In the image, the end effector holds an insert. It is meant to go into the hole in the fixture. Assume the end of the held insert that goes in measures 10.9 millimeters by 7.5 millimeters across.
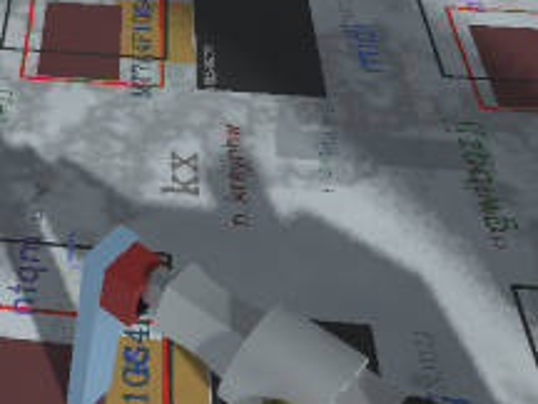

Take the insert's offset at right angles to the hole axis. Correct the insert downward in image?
Yes
